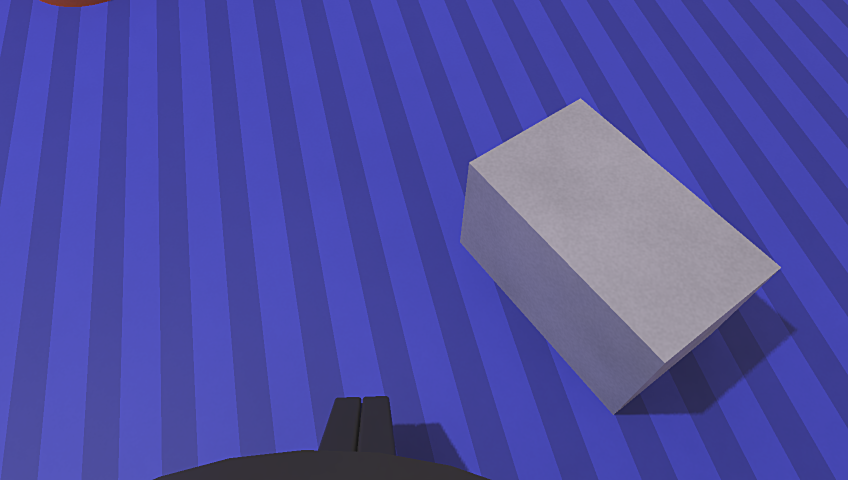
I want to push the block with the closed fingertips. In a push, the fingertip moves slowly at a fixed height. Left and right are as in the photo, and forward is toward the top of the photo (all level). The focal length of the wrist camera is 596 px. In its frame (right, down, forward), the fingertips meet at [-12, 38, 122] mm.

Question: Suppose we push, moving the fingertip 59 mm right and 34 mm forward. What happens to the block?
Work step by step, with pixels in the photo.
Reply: The push goes from [363, 425] to [622, 280].
In the photo, it goes mostly right.
The center of mass is at [596, 252]. Projected to the push's height, it's at [594, 256].
The push's line passes below the center of mass.
Pushing right, below the center of mass, turns it counterclockwise.
Answer: It slides, and turns counterclockwise by about 30° (seen from above).

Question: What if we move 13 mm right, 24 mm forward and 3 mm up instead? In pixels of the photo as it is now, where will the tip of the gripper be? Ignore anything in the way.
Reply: [427, 310]
